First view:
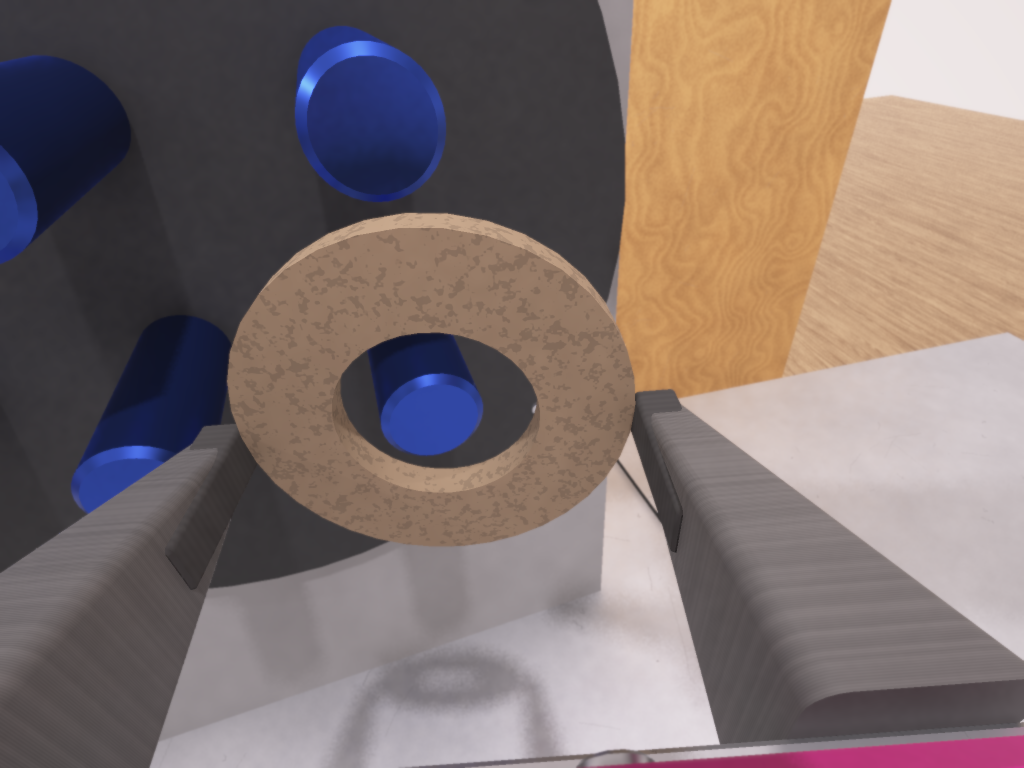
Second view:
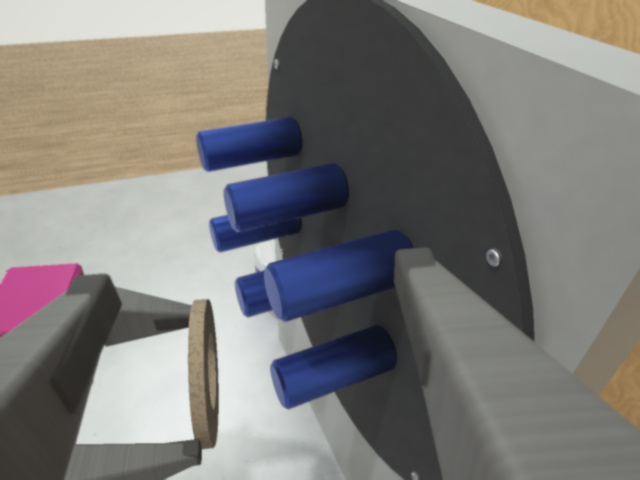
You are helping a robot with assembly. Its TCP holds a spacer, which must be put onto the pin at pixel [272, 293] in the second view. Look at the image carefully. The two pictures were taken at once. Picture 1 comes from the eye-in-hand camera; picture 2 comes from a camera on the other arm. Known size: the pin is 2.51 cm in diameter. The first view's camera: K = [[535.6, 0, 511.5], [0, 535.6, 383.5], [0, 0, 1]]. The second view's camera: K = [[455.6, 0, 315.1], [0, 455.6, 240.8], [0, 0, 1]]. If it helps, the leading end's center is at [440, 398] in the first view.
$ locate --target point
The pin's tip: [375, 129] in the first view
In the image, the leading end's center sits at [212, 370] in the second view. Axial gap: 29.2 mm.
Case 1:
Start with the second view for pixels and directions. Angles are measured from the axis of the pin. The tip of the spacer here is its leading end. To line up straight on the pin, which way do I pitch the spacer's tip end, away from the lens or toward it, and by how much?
Away from the lens, 9°
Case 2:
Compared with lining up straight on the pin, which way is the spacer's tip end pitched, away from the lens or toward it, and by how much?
Toward the lens, 9°
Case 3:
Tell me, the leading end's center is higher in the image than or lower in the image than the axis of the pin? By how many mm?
23 mm lower
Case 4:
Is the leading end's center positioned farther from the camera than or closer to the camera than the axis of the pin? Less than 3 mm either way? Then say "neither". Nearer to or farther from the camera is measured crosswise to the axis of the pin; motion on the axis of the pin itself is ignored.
farther
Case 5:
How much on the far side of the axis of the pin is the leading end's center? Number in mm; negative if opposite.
28
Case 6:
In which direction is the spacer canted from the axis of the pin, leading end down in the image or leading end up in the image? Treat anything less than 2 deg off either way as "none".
down
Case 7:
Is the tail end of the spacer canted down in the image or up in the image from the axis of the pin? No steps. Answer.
up
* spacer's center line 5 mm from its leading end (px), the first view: [437, 417]
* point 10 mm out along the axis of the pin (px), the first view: [381, 142]
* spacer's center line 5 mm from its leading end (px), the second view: [200, 371]
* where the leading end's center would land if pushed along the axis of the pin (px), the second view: [275, 349]
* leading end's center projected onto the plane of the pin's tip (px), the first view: [412, 318]
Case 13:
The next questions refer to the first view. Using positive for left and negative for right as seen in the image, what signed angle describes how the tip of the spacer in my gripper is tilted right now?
-15°
